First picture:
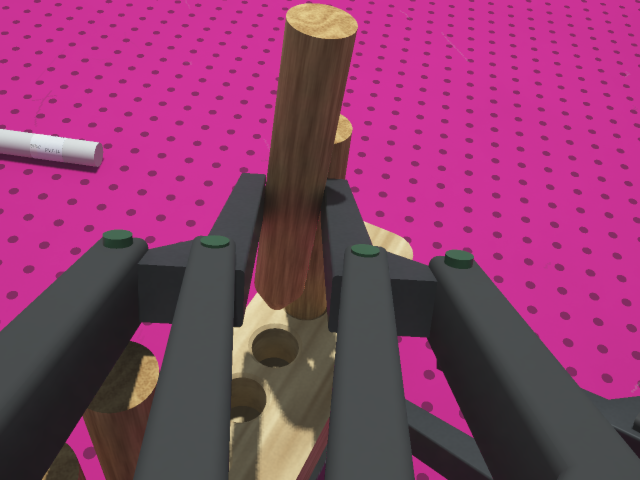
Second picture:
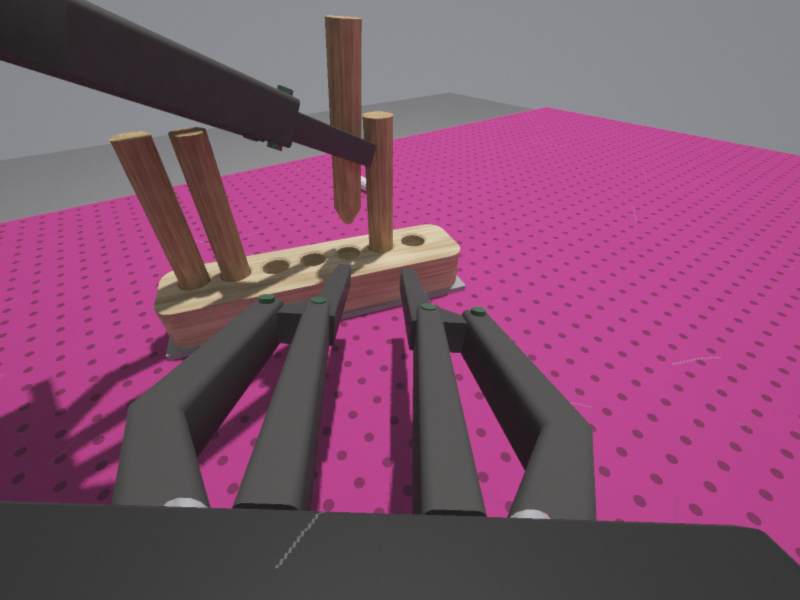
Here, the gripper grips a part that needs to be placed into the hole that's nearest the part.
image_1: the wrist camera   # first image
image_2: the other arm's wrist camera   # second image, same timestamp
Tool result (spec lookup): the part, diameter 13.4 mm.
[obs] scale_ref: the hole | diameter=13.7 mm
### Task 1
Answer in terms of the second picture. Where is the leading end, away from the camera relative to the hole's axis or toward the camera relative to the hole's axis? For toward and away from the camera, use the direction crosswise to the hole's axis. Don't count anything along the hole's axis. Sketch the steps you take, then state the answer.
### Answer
The second picture: leading end at (347, 221), hole at (347, 251)
The first picture: leading end at (276, 302), hole at (275, 345)
Let g be the gap along the axis, d the offset away from the second picture's camera, and s the offset to the right in the second picture
s ≈ 1.6 mm
In the second picture it looks 15.3 mm out along the axis: 0.85 g + 0.52 d = 15.3
In the first picture it looks -0.4 mm across the axis (right is positive): -0.79 d + 0.61 s = -0.4
Solving: g = 16.9 mm, d = 1.7 mm
Answer: away
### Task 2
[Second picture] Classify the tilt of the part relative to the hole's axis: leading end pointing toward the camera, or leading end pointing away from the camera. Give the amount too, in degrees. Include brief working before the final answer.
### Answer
Leading end at (347, 221)
50 mm back along its center line: (345, 115)
If it were straight, that would be at (338, 114)
The difference has a component of 1.0 px toward the camera
At about 0.53 px/mm, that's 1.0 / 0.53 = 1.9 mm
Its back end leans asin(1.9 / 50) = 2° that way, so its leading end points away from the camera
Answer: away, 2°
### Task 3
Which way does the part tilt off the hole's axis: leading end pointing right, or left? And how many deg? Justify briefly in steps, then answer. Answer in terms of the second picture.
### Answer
Leading end at (347, 221)
50 mm back along its center line: (345, 115)
If it were straight, that would be at (338, 114)
The difference has a component of 7.1 px right
At about 2.36 px/mm, that's 7.1 / 2.36 = 3.0 mm
Its back end leans asin(3.0 / 50) = 3° that way, so its leading end points left
Answer: left, 3°
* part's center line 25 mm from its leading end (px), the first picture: (286, 238)
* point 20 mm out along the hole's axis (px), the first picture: (277, 302)
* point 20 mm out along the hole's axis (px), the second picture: (344, 217)
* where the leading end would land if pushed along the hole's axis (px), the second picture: (350, 249)
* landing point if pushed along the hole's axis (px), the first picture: (274, 338)
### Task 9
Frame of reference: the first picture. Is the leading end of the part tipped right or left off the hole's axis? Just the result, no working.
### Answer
left
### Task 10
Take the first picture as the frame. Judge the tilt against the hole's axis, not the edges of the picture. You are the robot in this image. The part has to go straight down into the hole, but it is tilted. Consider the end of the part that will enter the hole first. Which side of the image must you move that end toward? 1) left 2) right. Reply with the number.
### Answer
2
